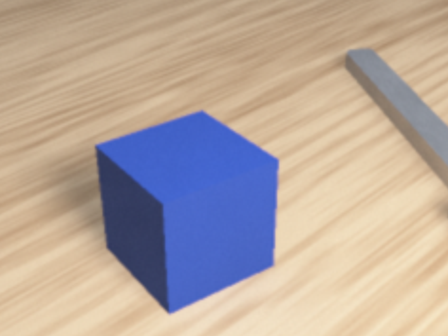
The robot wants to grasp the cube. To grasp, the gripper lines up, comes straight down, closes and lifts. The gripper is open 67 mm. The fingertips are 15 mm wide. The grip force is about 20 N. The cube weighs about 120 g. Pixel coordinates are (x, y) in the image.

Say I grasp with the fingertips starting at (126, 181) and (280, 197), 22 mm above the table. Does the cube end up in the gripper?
No.
